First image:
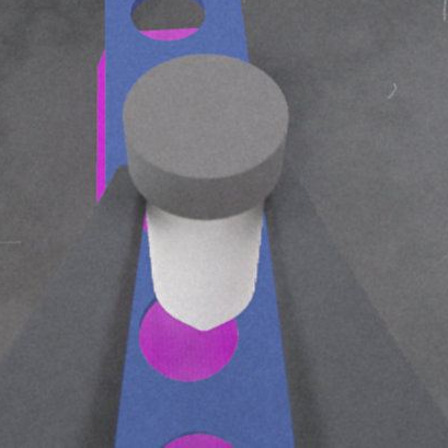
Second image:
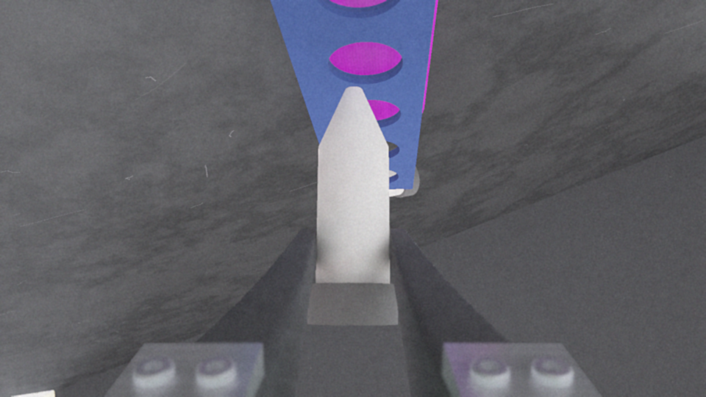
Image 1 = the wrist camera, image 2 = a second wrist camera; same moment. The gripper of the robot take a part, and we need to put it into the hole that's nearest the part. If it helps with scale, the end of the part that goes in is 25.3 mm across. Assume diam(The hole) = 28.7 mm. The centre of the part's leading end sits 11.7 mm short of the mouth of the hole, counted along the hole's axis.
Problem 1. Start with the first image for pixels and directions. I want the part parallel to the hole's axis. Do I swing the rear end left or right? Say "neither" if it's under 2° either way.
neither

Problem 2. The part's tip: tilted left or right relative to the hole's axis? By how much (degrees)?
0°

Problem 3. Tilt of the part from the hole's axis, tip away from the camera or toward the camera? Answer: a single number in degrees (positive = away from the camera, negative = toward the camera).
-5

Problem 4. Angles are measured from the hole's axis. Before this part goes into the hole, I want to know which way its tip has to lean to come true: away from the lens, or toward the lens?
Away from the lens

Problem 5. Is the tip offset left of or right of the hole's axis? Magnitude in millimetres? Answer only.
right, 4 mm

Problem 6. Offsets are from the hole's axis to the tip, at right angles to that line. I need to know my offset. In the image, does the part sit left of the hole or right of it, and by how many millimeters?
Right of it, 4 mm

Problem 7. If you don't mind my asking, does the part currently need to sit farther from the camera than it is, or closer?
farther

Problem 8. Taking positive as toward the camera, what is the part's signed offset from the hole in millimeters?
+1 mm
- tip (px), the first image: (204, 319)
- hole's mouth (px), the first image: (188, 330)
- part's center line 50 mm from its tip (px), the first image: (204, 217)
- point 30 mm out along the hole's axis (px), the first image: (186, 288)
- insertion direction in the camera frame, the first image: [0.00, 0.55, 0.83]
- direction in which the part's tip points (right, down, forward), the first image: [-0.01, 0.63, 0.78]
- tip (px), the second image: (353, 90)
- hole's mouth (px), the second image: (365, 64)
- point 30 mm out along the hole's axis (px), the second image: (366, 136)
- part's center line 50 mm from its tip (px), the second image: (353, 222)
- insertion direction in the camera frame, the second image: [0.00, -0.95, 0.30]
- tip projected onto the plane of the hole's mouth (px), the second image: (353, 62)
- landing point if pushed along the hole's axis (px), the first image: (204, 334)

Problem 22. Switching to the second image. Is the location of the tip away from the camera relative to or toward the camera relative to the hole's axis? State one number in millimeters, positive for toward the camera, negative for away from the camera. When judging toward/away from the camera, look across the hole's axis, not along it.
1

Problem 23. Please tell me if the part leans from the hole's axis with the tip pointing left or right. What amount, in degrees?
0°

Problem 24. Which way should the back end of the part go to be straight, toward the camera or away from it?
Toward the camera, by 5°.

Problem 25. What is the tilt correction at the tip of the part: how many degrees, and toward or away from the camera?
5° away from the camera
